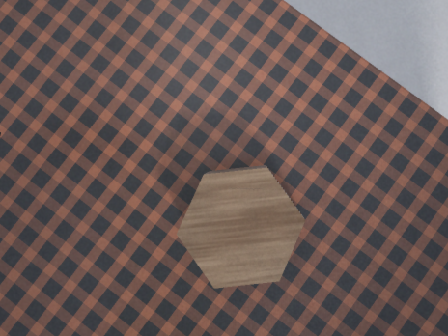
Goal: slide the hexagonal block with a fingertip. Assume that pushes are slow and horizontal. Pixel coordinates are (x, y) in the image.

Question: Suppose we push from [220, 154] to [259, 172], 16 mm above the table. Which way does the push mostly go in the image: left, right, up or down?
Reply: right

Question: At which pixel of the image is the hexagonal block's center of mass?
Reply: [242, 222]

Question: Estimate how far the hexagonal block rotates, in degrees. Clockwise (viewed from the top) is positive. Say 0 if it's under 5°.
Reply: 16
